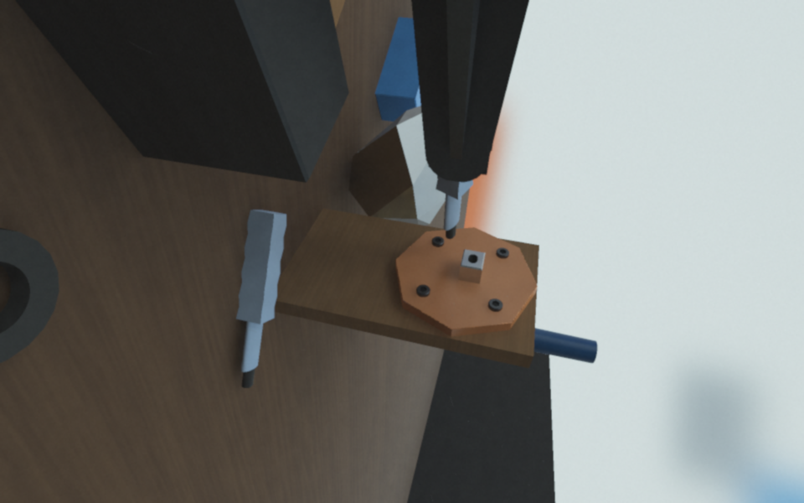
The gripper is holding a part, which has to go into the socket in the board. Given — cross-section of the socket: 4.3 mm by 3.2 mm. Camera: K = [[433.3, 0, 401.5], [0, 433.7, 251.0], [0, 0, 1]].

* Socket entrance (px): (473, 258)
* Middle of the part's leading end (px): (450, 235)
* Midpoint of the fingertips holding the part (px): (460, 158)
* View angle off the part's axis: 43°
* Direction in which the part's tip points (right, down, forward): [0.03, 0.65, 0.76]
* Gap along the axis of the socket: 2.6 mm
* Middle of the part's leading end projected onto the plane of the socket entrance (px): (449, 240)
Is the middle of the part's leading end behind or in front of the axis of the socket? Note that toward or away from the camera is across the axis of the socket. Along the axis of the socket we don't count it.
Behind
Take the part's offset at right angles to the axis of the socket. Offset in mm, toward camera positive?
-7.5 mm
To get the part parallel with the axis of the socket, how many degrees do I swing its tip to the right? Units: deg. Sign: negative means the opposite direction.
-1
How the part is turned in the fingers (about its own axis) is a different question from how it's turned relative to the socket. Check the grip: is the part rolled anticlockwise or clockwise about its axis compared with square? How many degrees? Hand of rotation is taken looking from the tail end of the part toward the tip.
Hard to tell from this view: probably between 43° clockwise and 14° clockwise. I'd look again from closer, or from another side.
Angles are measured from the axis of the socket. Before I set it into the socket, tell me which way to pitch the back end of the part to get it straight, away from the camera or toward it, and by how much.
Away from the camera by 6°
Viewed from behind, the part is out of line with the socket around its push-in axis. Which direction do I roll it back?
Counterclockwise
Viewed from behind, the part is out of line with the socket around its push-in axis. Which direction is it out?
Clockwise
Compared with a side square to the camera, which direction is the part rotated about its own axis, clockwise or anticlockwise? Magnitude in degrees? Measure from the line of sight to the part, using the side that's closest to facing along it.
Can't tell exactly from this view: probably between 51° clockwise and 23° clockwise. I'd look again from closer, or from another side.
